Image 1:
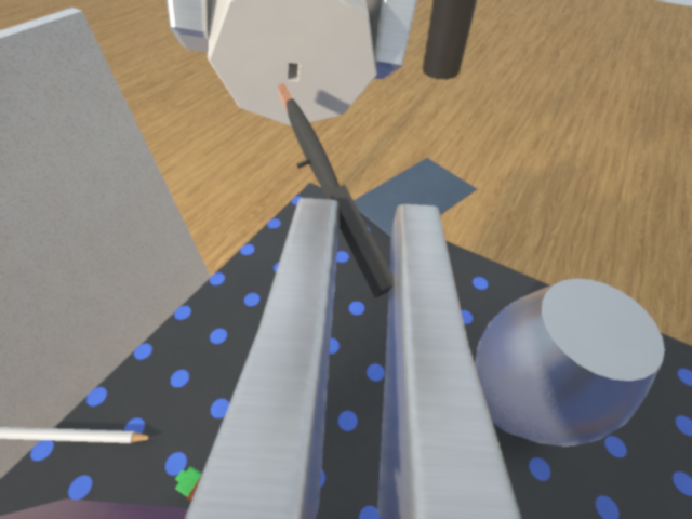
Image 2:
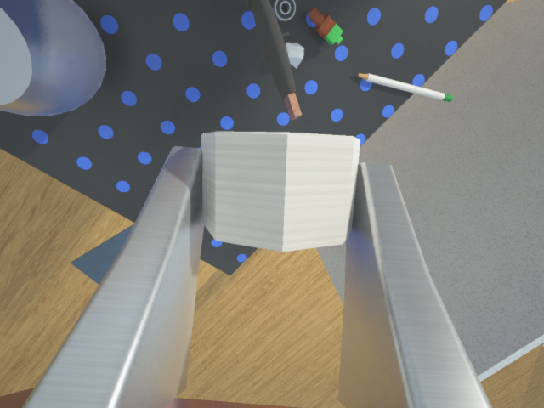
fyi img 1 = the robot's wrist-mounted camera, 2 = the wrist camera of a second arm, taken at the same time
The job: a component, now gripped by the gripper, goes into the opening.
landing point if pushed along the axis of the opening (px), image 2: [295, 137]
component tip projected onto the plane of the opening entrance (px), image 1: [280, 74]
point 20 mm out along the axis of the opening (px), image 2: [288, 37]
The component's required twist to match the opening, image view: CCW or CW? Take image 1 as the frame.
CW
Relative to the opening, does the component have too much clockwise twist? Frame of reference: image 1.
No.
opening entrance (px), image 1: [293, 72]
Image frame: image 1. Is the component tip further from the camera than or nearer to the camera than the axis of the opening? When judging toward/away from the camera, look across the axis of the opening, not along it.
further
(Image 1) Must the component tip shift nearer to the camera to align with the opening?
yes
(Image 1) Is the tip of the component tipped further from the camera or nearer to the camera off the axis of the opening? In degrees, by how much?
nearer, 5°
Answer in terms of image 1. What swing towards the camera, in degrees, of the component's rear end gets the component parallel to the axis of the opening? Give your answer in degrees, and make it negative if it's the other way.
5
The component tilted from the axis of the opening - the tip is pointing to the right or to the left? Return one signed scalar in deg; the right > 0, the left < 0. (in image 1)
-21
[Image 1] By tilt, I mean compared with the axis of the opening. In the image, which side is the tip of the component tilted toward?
Left
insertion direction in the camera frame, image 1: [-0.10, -0.93, 0.36]
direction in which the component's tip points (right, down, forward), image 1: [-0.44, -0.87, 0.21]
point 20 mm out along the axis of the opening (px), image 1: [299, 151]
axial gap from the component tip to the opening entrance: 4.2 mm
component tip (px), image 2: [296, 117]
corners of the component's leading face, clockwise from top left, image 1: [276, 85], [284, 82], [286, 95], [279, 97]
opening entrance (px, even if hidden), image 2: [283, 136]
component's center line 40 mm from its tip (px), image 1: [370, 262]
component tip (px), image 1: [281, 90]
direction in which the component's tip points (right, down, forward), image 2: [0.33, 0.93, 0.14]
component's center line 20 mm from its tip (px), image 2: [266, 25]
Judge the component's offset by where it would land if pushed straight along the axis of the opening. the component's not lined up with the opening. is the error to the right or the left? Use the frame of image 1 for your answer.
to the left
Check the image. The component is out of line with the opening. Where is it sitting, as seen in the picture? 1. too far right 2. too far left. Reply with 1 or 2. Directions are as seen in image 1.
2
